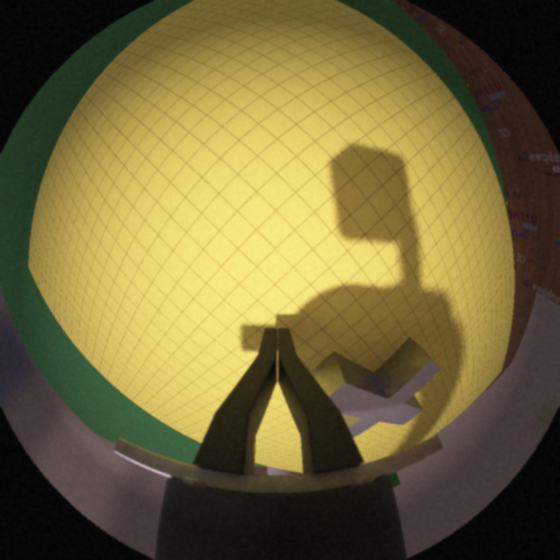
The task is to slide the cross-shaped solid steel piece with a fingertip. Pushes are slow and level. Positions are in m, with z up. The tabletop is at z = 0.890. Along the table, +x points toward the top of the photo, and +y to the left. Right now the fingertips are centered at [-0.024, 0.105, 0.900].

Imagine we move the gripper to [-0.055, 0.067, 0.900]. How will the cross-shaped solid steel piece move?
It slides along with almost no turn.

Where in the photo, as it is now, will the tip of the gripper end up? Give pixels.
[343, 380]

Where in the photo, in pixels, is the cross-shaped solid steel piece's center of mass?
[377, 398]
